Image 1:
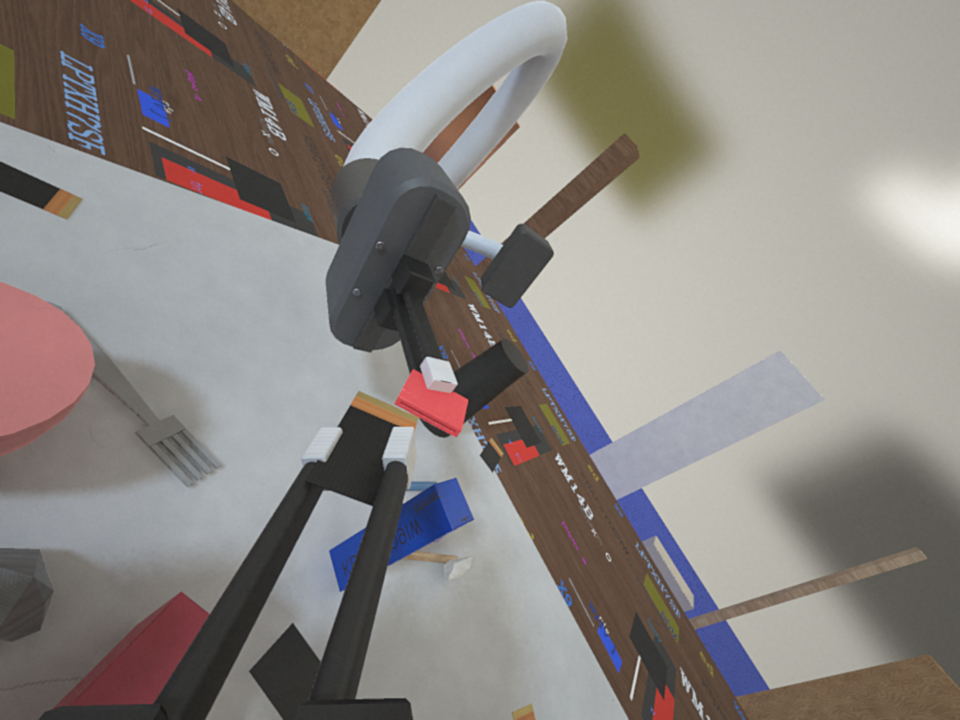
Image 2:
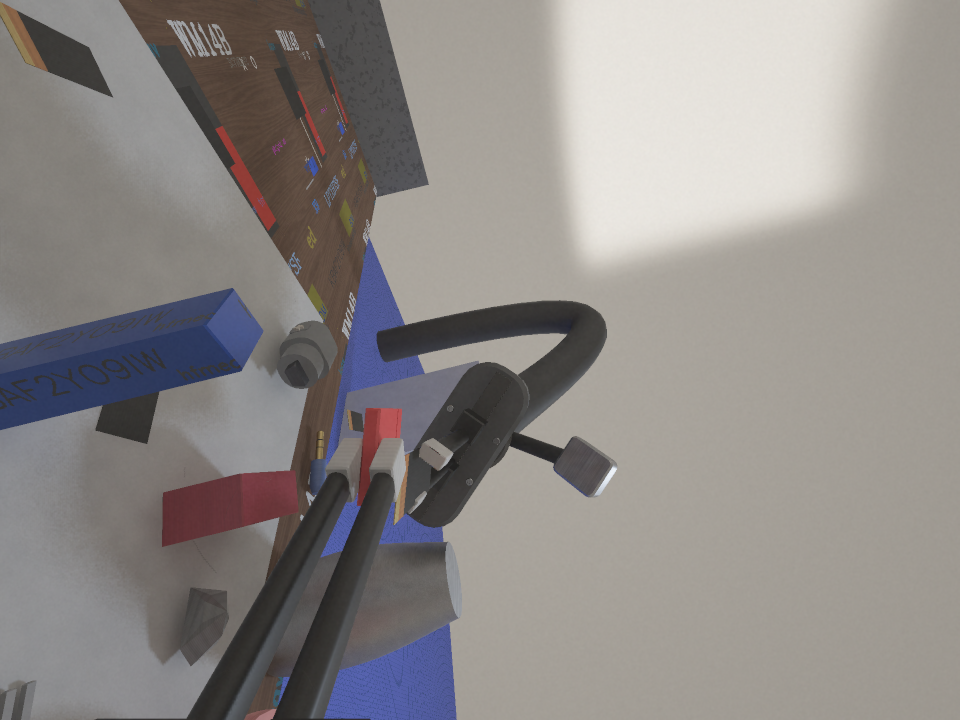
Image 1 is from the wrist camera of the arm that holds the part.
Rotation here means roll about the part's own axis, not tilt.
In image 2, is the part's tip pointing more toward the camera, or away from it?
Toward
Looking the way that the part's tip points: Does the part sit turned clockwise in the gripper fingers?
Yes
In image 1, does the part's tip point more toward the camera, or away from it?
Away
